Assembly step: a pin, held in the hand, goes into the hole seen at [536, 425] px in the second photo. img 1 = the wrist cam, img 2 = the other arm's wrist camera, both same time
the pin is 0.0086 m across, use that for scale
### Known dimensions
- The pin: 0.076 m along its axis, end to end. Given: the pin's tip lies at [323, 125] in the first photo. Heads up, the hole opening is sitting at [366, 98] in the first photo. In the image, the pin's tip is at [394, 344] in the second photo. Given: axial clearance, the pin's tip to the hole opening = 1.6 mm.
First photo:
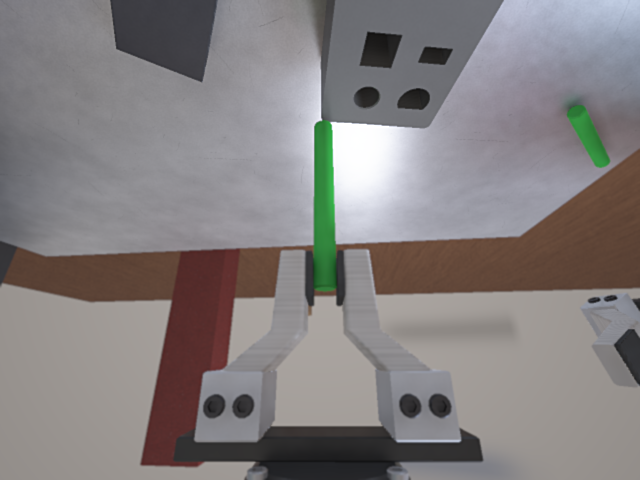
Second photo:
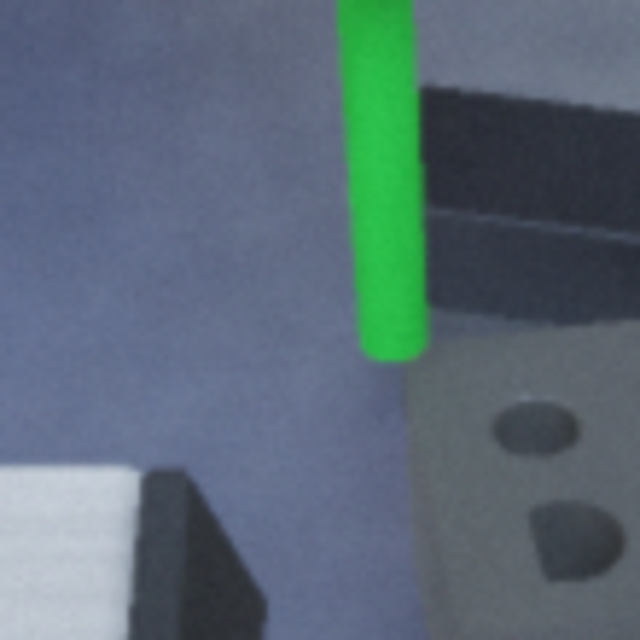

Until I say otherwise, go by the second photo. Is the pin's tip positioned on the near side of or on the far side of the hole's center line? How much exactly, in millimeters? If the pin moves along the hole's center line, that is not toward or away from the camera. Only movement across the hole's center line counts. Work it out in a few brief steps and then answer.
The second photo: leading end at [394, 344], hole at [536, 425]
The first photo: leading end at [323, 125], hole at [366, 98]
Let g be the gap along the axis, d the offset away from the second photo's camera, and s the offset to the right in the second photo
s ≈ -17.4 mm
In the second photo it looks 10.3 mm out along the axis: 0.74 g + 0.67 d + 0.03 s = 10.3
In the first photo it looks 8.1 mm out along the axis: 0.67 g - 0.32 d - 0.67 s = 8.1
Solving: g = 1.6 mm, d = 14.4 mm
Answer: 14.4 mm to the far side
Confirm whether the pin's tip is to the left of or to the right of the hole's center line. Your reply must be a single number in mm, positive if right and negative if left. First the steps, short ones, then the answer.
Leading end at [394, 344], hole at [536, 425]
Gap along the axis ≈ 1.6 mm
Pushed straight in, it lands at [394, 353]
Its miss has a component of 139.8 px left
Scale that way ≈ 8.02 px/mm
Offset = 139.8 / 8.02 = 17.4 mm
Answer: -17.4
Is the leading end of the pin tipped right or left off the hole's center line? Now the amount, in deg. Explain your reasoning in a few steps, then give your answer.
Leading end at [394, 344]
30 mm back along its center line: [383, 148]
If it were straight, that would be at [383, 148]
The difference has a component of 0.0 px left
At about 8.54 px/mm, that's 0.0 / 8.54 = 0.0 mm
Its back end leans asin(0.0 / 30) = 0° that way
Answer: 0°
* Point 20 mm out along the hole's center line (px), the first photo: [369, 135]
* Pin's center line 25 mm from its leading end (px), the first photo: [323, 171]
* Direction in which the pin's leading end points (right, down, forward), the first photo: [0.00, -0.92, 0.38]
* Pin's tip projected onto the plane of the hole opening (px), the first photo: [323, 123]
